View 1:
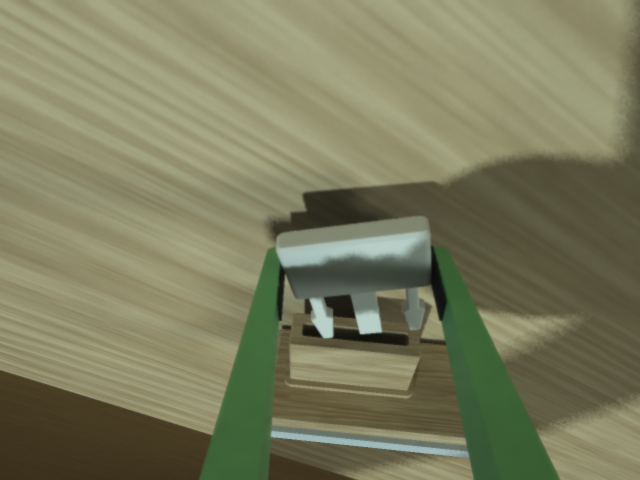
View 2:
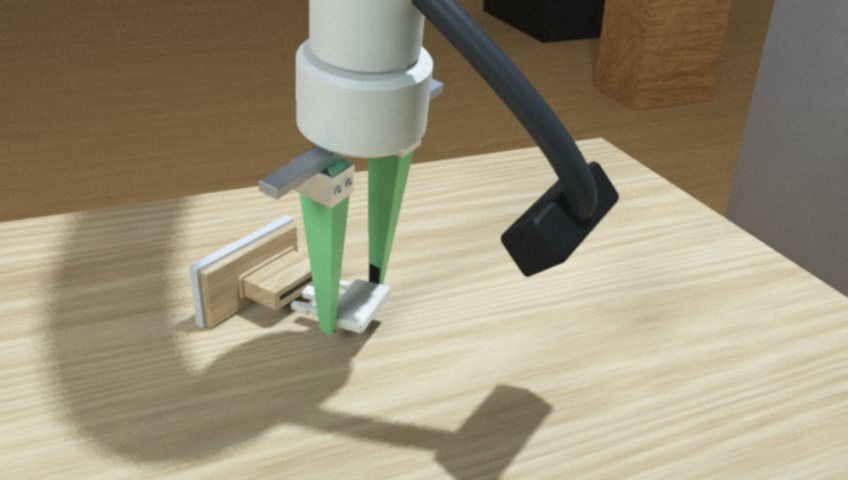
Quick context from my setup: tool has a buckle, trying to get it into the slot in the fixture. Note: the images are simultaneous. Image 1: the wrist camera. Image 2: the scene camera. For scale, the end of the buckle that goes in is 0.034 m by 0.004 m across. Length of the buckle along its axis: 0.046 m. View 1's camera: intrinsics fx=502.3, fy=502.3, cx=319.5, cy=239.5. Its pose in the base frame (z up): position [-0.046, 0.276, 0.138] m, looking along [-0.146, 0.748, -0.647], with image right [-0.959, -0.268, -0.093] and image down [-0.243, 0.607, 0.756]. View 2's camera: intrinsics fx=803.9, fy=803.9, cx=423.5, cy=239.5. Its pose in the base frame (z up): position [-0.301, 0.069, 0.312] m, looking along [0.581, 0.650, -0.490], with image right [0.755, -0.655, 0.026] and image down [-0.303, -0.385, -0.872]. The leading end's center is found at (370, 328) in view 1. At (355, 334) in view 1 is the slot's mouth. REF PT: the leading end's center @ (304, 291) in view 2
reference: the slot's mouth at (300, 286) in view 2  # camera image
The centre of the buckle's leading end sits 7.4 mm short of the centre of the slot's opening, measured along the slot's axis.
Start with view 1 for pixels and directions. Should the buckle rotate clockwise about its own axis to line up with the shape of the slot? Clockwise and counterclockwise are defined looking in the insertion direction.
yes
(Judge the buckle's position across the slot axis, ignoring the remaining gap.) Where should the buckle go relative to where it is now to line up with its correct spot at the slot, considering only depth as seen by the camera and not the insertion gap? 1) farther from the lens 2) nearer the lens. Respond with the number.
1
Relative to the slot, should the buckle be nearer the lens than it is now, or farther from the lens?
Farther
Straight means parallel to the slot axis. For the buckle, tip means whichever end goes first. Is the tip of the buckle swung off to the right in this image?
Yes.
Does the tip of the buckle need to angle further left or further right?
Further left
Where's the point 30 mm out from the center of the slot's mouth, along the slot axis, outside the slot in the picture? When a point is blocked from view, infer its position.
(364, 280)
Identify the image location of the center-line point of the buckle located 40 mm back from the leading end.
(353, 248)
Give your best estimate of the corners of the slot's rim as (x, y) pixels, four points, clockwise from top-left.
(303, 322), (408, 332), (408, 346), (301, 335)
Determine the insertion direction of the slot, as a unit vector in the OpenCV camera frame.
[-0.03, 0.65, 0.76]
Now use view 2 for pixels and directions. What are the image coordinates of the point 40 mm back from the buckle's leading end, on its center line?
(366, 307)
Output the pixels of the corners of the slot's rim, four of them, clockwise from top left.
(279, 295), (320, 270), (320, 277), (280, 303)
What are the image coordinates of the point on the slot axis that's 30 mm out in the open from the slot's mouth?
(339, 303)
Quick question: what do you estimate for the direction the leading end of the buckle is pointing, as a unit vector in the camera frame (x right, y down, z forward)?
[-0.92, -0.20, 0.34]
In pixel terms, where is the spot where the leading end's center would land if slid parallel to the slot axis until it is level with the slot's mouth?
(295, 287)
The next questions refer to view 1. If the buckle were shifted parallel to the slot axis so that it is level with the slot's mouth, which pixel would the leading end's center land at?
(368, 340)
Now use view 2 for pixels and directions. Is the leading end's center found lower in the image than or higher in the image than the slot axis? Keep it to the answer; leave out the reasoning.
lower
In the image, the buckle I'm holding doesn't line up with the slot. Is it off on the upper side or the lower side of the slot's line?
lower
